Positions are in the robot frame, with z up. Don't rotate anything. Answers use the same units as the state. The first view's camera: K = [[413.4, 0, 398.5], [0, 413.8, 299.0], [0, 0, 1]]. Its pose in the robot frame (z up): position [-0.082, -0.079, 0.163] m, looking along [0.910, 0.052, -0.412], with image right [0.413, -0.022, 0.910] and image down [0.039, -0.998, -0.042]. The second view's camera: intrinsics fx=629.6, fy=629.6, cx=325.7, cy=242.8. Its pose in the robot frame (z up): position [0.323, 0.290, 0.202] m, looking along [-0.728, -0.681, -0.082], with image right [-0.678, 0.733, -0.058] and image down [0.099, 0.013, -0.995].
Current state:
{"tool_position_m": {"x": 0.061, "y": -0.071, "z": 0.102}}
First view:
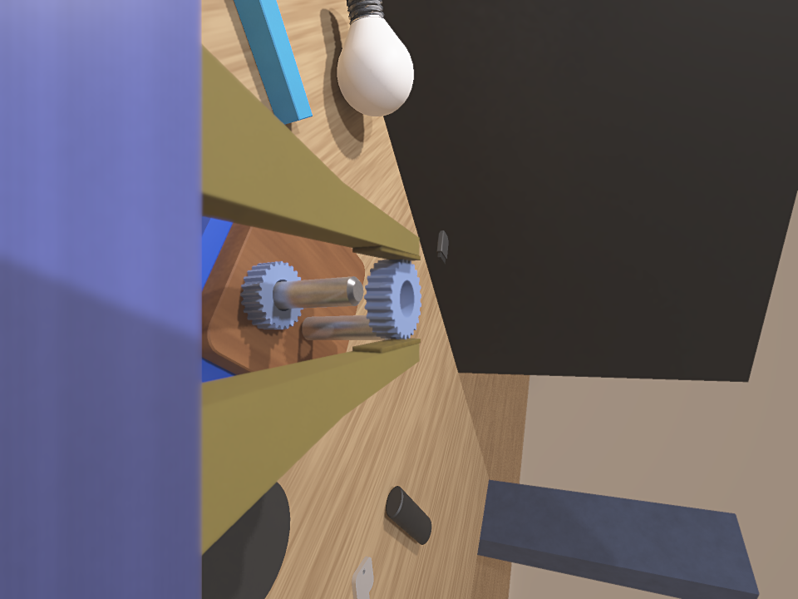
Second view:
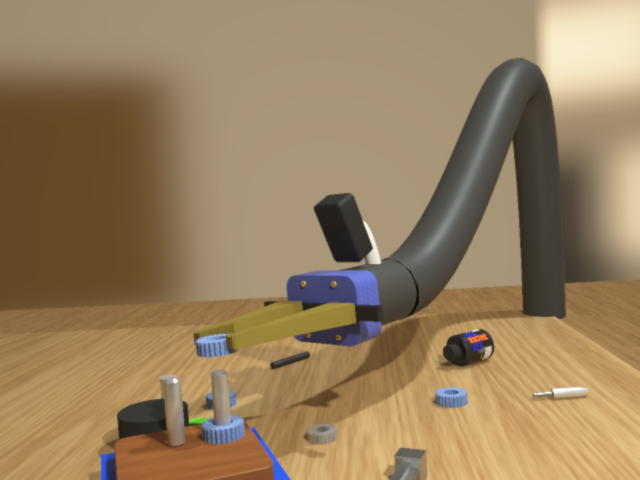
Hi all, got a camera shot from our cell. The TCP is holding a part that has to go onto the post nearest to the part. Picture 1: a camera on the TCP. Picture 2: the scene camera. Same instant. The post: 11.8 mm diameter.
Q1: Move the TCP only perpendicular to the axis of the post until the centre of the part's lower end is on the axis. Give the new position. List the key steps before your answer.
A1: Now at {"x": 0.061, "y": -0.071, "z": 0.102}
Move by {"x": 0.003, "y": 0.004, "z": 0.000}
x: 0.061 + 0.003 = 0.064
y: -0.071 + 0.004 = -0.067
z: 0.102 + 0.000 = 0.102
Answer: {"x": 0.064, "y": -0.067, "z": 0.102}
